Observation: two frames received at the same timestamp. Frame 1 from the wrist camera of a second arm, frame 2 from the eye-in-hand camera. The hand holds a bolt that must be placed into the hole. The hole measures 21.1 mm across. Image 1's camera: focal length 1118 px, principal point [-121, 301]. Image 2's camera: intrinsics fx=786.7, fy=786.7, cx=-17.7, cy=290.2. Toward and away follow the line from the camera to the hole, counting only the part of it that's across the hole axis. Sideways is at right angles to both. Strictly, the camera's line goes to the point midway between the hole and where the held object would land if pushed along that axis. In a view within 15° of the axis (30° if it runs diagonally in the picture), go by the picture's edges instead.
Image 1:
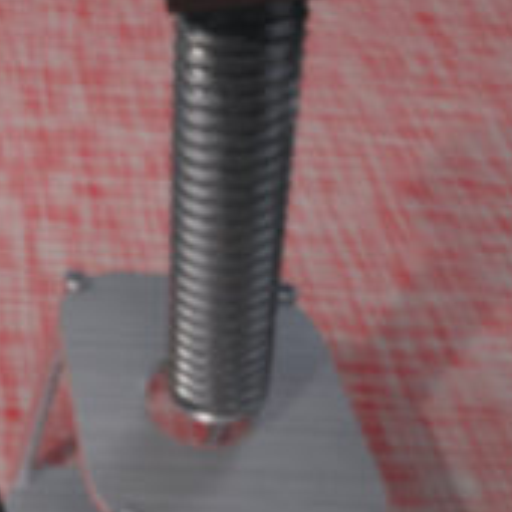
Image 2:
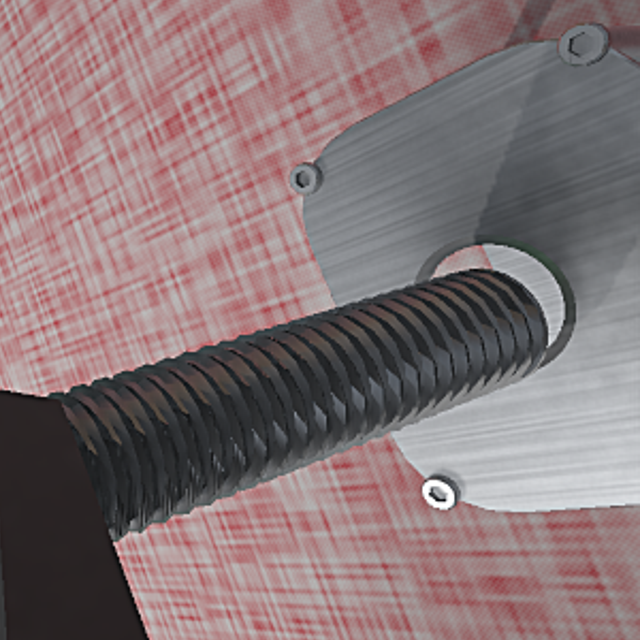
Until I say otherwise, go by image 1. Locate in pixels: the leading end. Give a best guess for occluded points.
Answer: [216, 389]
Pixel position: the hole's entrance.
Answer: [197, 401]
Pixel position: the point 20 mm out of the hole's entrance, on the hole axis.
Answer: [227, 332]
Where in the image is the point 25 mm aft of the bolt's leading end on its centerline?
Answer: [222, 294]
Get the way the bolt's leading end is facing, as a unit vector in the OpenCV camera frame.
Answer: [0.15, 0.75, 0.64]
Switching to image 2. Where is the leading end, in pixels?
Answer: [488, 324]
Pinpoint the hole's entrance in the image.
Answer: [488, 306]
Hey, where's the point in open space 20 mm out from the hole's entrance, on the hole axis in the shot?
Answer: [437, 335]
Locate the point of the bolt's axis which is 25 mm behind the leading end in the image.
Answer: [380, 362]
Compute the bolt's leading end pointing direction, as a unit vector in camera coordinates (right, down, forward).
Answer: [0.90, -0.21, 0.38]
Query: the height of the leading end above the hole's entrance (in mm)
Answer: 6
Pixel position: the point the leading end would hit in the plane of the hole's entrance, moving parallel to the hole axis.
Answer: [503, 316]
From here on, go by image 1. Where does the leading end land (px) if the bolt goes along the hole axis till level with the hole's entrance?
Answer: [207, 409]
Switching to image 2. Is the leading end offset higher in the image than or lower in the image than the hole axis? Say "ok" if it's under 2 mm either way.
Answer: Lower
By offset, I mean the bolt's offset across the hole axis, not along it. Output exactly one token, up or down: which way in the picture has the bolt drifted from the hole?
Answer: down
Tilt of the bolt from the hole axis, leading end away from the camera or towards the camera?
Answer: Towards
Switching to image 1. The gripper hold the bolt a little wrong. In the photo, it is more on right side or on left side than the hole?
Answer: Right side
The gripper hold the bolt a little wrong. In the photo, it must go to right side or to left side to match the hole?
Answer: Left side
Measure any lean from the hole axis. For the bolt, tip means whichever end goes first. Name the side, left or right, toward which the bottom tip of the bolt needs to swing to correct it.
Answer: left
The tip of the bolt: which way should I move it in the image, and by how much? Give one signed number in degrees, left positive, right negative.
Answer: 14°
